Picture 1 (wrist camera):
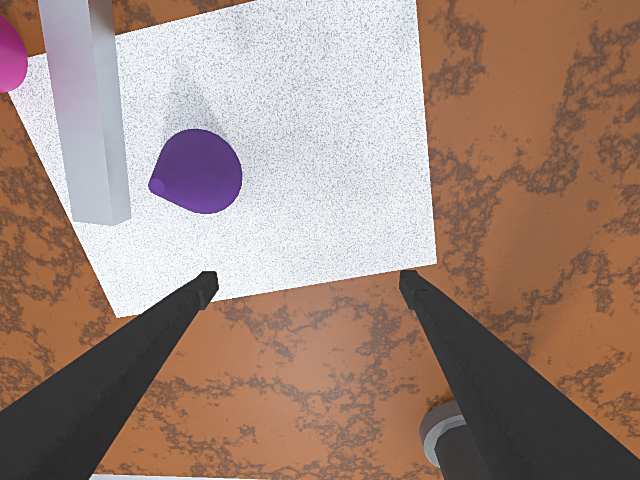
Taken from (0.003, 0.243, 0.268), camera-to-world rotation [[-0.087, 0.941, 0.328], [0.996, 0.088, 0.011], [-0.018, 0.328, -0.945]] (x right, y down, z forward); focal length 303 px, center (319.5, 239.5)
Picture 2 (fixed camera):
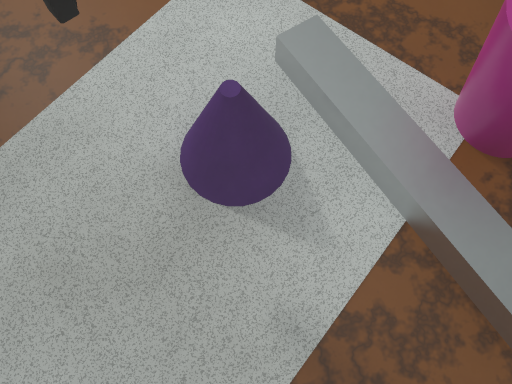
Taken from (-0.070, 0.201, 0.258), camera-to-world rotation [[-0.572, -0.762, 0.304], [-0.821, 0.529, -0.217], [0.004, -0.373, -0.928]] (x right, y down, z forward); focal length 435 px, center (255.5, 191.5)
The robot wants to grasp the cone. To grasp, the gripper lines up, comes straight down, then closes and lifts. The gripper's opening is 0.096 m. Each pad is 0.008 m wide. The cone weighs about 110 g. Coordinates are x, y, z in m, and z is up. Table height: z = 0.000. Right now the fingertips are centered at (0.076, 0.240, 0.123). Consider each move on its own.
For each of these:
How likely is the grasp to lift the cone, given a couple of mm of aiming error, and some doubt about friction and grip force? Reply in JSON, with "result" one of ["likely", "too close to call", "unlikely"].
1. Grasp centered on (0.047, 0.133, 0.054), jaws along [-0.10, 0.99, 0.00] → {"result": "too close to call"}
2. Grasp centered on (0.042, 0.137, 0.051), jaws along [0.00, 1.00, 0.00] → {"result": "likely"}
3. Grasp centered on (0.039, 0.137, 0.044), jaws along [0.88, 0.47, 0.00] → {"result": "likely"}
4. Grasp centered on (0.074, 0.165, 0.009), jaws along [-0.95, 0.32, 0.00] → {"result": "unlikely"}
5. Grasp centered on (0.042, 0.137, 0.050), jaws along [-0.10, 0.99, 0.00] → {"result": "likely"}
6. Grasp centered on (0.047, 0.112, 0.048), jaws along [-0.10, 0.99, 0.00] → {"result": "likely"}
